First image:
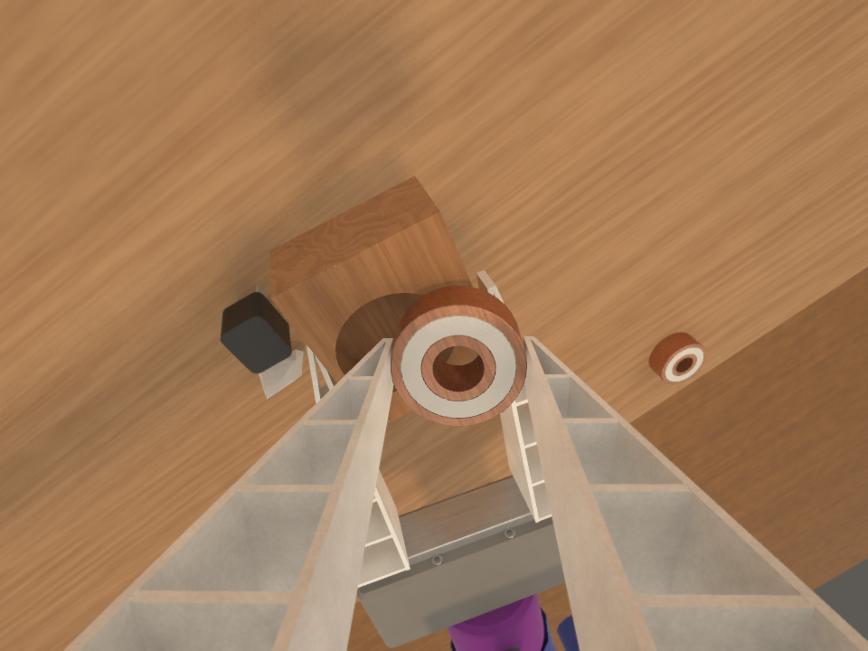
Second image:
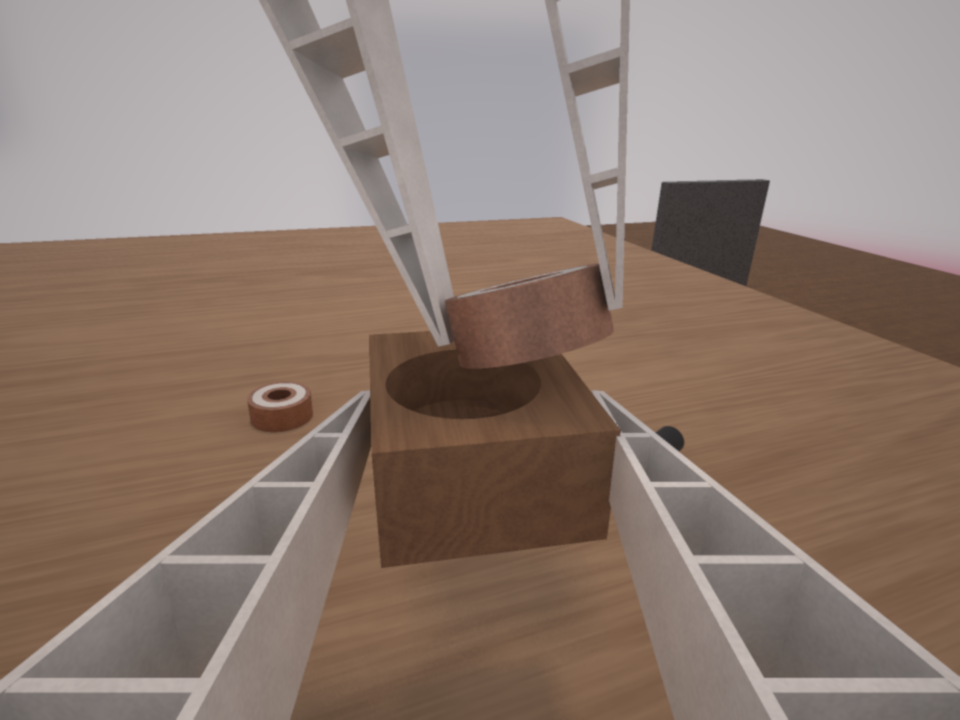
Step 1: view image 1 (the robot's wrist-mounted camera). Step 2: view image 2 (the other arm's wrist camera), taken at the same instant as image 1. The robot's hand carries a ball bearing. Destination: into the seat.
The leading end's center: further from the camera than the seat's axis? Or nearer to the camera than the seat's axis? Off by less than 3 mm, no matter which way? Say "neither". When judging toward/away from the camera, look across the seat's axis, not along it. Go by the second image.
neither
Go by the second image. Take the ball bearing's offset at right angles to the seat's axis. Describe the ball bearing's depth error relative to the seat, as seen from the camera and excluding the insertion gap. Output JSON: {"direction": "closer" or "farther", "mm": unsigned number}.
{"direction": "farther", "mm": 0.8}
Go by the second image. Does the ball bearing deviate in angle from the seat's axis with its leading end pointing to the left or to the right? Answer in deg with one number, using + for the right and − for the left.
15
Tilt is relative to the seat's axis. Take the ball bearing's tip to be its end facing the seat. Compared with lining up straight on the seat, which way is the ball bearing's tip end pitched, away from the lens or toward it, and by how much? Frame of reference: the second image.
Toward the lens, 15°
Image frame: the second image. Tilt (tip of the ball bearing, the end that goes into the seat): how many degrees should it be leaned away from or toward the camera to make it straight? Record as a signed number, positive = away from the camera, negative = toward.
15°
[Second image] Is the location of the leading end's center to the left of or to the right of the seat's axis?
right
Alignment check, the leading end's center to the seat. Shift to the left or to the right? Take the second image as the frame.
left
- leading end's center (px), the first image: [458, 344]
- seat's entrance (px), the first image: [397, 345]
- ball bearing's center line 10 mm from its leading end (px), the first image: [458, 359]
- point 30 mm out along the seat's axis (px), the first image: [419, 410]
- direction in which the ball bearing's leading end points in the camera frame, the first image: [0.03, -0.40, 0.92]
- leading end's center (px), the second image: [535, 346]
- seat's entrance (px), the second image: [463, 380]
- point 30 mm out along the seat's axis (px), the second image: [463, 262]
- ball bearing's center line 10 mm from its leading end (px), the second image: [526, 306]
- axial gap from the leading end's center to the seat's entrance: 9.3 mm
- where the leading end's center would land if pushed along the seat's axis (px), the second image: [533, 380]
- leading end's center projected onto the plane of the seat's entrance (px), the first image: [449, 327]
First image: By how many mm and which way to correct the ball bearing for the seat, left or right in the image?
17.6 mm left
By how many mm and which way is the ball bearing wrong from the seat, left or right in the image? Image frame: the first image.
17.6 mm right
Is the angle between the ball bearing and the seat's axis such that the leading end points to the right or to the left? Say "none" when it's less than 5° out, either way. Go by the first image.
right
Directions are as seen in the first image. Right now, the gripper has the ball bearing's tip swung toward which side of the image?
Right
